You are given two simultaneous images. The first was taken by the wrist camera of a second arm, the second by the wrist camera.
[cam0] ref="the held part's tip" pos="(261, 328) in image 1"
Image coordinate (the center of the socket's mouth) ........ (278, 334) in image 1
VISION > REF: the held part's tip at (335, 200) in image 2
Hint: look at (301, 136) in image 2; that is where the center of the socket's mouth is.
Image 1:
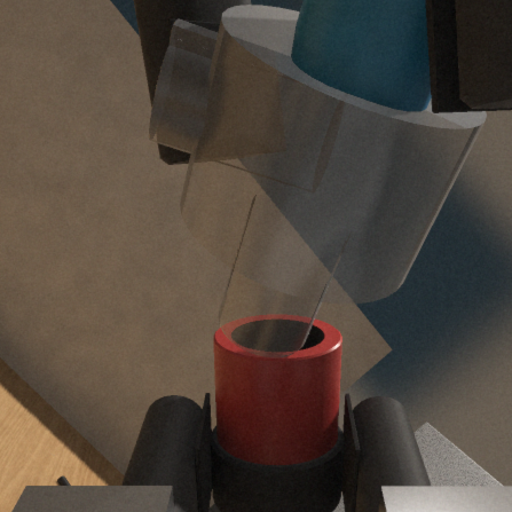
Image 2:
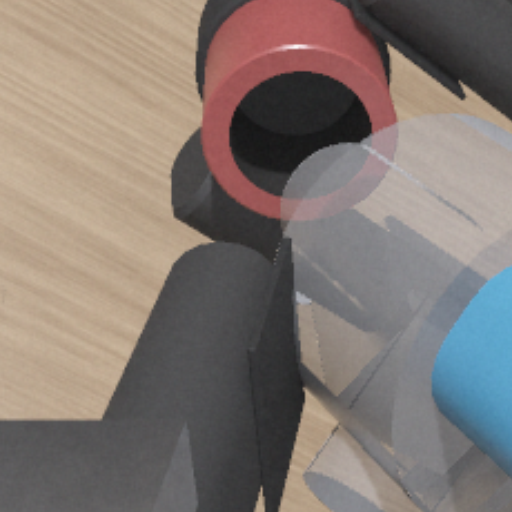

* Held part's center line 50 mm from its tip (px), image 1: (352, 77)
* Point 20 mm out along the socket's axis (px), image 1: (278, 241)
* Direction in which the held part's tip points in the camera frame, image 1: [-0.30, 0.73, 0.62]
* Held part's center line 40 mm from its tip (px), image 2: (492, 324)
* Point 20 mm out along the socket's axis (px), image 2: (308, 201)
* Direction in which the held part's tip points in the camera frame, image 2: [-0.59, -0.36, 0.72]
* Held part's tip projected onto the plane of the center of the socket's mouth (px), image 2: (333, 186)
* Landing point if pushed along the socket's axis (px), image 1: (261, 349)
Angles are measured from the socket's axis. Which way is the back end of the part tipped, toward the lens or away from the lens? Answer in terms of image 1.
Toward the lens
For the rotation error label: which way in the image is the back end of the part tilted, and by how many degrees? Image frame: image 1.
Right, 16°
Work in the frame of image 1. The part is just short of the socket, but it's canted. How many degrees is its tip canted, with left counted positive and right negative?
+16°
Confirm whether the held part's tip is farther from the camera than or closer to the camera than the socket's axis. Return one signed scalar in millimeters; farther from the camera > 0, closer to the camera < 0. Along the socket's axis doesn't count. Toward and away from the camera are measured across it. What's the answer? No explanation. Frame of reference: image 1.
-9
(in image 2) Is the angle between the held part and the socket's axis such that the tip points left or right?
Left
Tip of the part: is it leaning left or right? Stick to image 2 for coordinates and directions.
Left.
